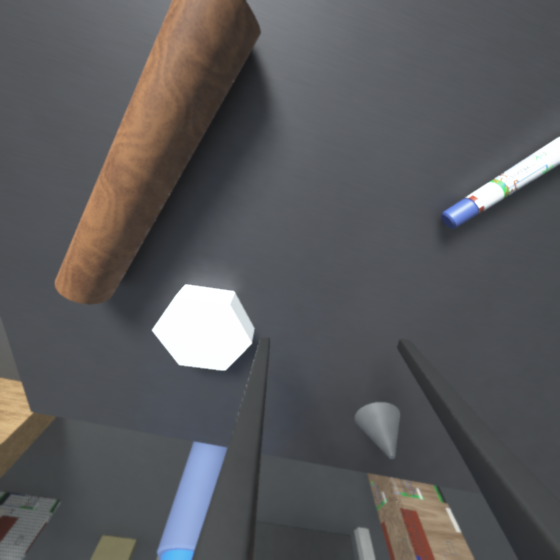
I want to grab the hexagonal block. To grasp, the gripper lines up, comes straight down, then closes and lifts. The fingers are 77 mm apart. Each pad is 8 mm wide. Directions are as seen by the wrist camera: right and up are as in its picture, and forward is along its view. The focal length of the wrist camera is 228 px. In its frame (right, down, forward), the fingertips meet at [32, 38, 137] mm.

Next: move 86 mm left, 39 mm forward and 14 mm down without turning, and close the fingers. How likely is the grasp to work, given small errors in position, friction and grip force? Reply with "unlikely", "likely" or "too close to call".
too close to call

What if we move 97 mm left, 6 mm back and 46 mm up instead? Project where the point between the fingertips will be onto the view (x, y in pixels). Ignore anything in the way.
[168, 265]

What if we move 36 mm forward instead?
[322, 329]

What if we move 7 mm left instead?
[322, 342]

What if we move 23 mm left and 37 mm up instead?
[295, 281]

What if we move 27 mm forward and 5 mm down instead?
[324, 338]
